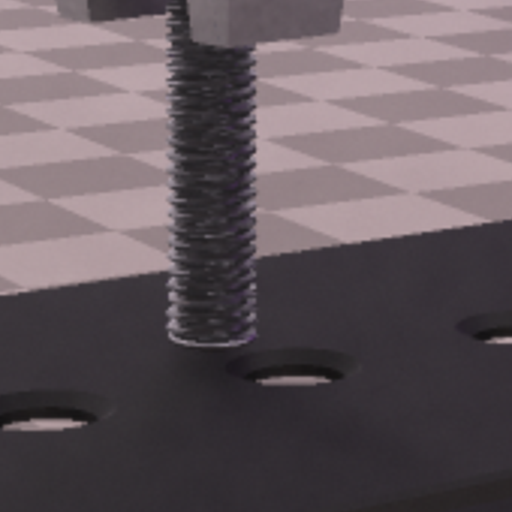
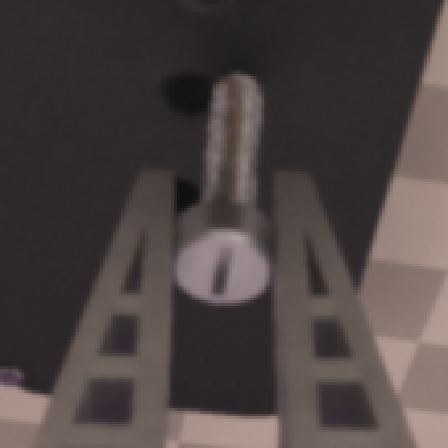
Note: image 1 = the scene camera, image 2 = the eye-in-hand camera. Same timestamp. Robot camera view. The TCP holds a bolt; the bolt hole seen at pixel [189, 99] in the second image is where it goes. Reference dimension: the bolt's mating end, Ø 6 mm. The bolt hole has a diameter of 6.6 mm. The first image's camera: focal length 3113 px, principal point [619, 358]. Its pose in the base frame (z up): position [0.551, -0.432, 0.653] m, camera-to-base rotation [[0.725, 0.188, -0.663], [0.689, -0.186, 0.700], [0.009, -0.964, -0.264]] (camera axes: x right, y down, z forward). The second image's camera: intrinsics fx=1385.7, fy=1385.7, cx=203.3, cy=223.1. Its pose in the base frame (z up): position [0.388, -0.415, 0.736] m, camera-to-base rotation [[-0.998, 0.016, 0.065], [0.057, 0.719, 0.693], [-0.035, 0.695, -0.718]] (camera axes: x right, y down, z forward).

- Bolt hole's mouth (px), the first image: [294, 366]
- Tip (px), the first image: [212, 338]
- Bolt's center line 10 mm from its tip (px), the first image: [211, 191]
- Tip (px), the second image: [237, 92]
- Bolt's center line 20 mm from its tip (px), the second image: [228, 201]
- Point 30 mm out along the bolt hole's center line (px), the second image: [178, 269]
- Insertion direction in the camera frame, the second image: [0.04, -0.69, 0.72]
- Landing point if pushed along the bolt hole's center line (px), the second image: [237, 87]
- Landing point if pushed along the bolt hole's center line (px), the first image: [212, 353]
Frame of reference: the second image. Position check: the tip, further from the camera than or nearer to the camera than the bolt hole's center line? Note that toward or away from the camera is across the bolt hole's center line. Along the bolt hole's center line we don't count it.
Nearer
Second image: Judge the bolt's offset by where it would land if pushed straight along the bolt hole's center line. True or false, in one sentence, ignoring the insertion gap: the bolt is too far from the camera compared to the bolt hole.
False, it is not too far from the camera.
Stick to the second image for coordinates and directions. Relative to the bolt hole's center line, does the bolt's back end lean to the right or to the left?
Left
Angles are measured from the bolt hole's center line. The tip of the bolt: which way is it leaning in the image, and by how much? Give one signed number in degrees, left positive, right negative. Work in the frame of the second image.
-2°
